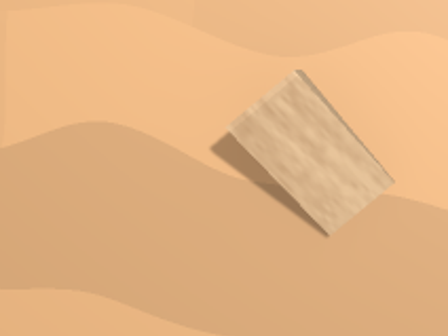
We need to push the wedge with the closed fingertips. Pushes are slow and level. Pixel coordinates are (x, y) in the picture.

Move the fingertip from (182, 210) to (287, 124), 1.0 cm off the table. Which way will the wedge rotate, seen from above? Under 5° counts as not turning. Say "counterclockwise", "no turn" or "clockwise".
clockwise
